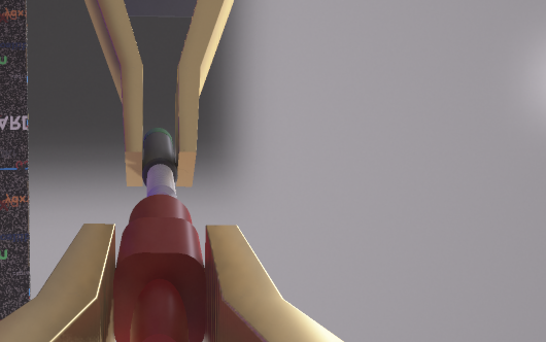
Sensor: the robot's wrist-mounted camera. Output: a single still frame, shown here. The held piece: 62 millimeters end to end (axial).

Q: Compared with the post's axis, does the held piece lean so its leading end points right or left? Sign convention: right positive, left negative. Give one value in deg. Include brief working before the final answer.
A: Leading end at (160, 224)
50 mm back along its center line: (159, 325)
If it were straight, that would be at (165, 325)
The difference has a component of 6.2 px left
At about 7.49 px/mm, that's 6.2 / 7.49 = 0.8 mm
Its rear end leans asin(0.8 / 50) = 1° that way, so its leading end points right
So: 1
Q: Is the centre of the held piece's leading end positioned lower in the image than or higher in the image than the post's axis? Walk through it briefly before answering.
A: Leading end at (160, 224), post at (161, 200)
Gap along the axis ≈ 25.0 mm
Pushed straight on, it lands at (158, 196)
Its miss has a component of 4.6 px up in the image
Scale that way ≈ 4.1 px/mm
Offset = 4.6 / 4.1 = 1.1 mm
So: higher
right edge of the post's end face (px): (171, 200)
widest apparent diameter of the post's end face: 18 px
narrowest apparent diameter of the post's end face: 18 px
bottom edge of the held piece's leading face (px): (160, 254)
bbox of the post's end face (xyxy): [152, 191, 171, 209]
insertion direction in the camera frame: [0.00, -0.20, 0.98]
